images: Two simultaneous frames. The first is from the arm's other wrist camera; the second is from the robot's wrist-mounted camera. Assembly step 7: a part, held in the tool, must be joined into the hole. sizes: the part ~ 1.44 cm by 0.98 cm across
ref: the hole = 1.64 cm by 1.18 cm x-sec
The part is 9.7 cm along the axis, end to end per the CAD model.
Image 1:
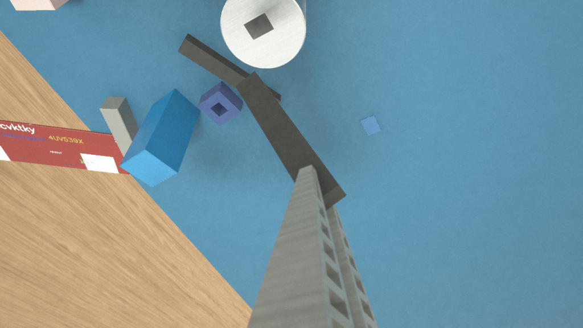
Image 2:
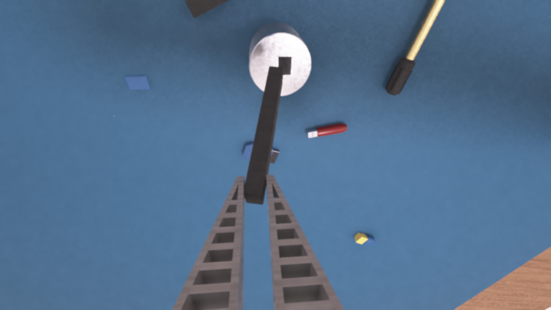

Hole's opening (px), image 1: [258, 26]
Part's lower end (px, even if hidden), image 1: [249, 83]
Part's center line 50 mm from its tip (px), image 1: [282, 133]
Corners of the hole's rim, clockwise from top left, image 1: [243, 24], [264, 12], [274, 29], [253, 40]
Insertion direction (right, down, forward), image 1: [0.03, -0.72, 0.69]
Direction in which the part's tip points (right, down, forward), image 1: [-0.41, -0.65, 0.64]
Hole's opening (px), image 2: [284, 66]
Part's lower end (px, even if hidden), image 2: [276, 74]
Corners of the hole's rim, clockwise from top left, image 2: [278, 56], [291, 56], [290, 74], [278, 75]
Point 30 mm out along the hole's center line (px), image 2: [288, 77]
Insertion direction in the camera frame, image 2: [-0.08, -0.60, 0.80]
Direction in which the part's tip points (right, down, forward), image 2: [0.13, -0.86, 0.49]
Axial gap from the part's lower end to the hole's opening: 45.6 mm
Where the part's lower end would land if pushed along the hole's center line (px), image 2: [272, 56]
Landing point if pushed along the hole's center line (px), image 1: [257, 47]
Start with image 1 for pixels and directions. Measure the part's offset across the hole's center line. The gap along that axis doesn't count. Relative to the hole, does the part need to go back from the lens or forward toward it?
Forward toward the lens, 14.0 mm.
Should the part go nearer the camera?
Yes
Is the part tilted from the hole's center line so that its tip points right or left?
Left
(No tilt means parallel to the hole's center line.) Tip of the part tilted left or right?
Left
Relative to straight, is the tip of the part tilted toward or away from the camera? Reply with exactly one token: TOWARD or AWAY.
AWAY
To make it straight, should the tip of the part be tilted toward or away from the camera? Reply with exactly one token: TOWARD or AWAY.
TOWARD
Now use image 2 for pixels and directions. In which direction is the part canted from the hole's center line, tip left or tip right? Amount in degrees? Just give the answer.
Right, 17.6 degrees
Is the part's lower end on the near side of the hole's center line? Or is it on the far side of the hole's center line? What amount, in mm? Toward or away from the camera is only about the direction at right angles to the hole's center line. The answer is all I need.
Near side, 11.4 mm
